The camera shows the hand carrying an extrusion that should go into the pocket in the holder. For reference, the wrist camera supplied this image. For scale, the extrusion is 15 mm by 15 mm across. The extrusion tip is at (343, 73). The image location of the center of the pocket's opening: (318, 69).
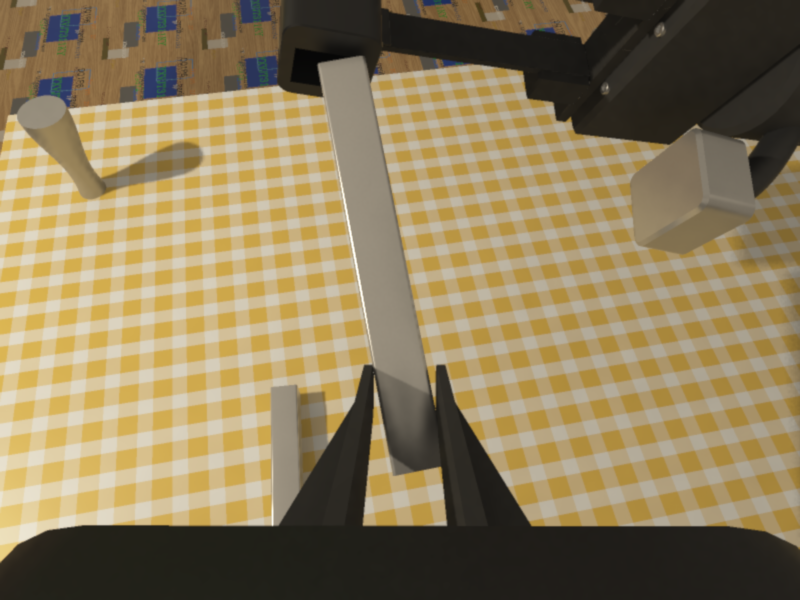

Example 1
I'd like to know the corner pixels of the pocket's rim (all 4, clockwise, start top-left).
(295, 47), (347, 56), (338, 89), (290, 81)

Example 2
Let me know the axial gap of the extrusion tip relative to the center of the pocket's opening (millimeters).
2.5 mm

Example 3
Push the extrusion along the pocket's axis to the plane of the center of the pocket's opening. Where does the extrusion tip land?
(343, 66)

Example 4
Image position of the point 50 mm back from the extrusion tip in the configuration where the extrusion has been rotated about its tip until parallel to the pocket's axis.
(342, 214)

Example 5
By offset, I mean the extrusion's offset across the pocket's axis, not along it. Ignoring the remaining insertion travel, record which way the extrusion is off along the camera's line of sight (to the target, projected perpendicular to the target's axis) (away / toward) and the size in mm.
Toward, 2.1 mm

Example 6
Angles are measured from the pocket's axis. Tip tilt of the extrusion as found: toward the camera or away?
As found, the tip is tilted 5° toward the camera.

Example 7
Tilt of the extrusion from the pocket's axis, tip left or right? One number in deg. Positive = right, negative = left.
-10

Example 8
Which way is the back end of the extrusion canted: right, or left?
It's canted right.

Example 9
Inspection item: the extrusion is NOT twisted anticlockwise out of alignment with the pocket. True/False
False

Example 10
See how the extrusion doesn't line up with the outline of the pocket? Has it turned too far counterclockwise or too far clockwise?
counterclockwise

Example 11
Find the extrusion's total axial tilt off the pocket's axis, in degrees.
12°
